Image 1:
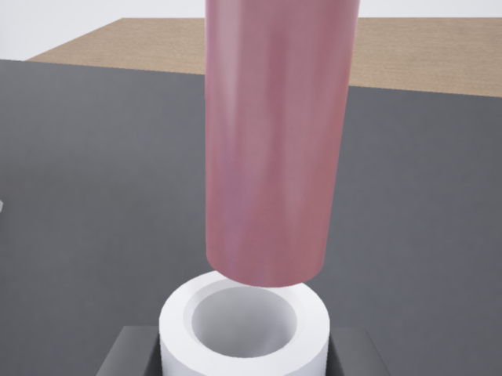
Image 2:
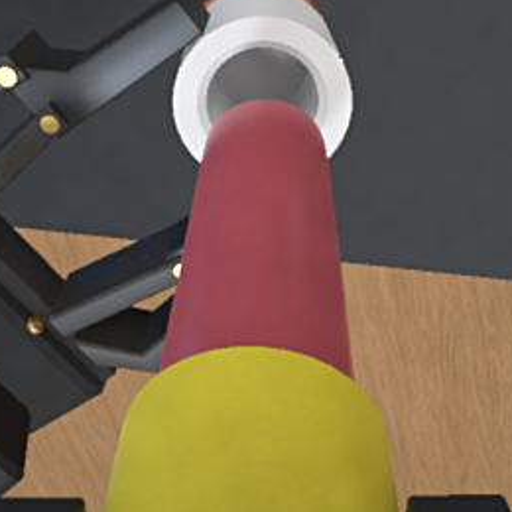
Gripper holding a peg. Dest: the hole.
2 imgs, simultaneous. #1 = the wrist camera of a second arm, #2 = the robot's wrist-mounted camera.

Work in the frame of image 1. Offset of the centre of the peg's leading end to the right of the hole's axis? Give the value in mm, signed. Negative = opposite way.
+4.5

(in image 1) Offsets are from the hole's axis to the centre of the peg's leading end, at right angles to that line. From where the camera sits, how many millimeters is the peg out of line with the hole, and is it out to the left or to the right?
4.5 mm, to the right

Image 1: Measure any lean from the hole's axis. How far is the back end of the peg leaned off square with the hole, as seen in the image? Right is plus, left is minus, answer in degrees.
2°

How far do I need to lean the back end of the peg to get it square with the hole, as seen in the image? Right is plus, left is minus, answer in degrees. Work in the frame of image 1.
-2°

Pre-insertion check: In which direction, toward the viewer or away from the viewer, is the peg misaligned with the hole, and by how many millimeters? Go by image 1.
Toward the viewer, 2.9 mm

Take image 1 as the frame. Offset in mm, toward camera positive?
2.9 mm

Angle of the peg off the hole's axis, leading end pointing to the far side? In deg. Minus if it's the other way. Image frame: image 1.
+4

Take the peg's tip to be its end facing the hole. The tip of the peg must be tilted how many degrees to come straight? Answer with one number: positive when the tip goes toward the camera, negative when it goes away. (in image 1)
+4°
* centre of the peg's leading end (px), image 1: (264, 250)
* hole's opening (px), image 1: (244, 309)
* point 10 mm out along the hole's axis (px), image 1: (245, 274)
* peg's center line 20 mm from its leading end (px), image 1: (270, 166)
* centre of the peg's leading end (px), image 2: (265, 156)
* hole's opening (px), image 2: (262, 105)
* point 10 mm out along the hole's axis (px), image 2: (263, 119)
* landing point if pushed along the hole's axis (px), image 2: (262, 126)
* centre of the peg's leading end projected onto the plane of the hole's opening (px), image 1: (262, 318)
